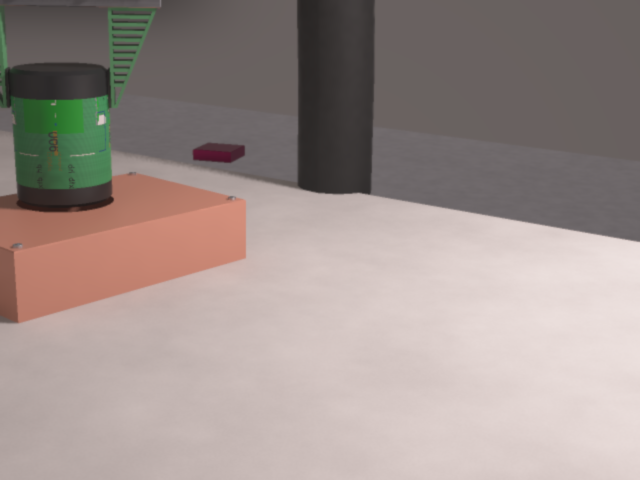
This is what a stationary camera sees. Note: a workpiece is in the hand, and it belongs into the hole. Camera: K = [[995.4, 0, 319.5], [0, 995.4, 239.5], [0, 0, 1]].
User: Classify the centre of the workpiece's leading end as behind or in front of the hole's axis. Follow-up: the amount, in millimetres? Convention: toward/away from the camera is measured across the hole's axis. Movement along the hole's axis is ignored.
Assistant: Hard to tell from this view: somewhere between 4.0 mm in front and 7.0 mm behind. A closer look or another angle would help.
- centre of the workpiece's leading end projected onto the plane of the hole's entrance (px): (65, 200)
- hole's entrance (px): (65, 200)
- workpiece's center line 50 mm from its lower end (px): (60, 105)

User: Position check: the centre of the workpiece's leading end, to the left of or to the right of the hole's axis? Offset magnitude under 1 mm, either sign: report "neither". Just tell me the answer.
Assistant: neither
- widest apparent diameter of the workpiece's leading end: 87 px
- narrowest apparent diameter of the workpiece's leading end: 19 px
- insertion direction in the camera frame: [-0.02, 0.96, 0.27]
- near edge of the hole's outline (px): (66, 212)
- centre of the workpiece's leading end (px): (65, 197)
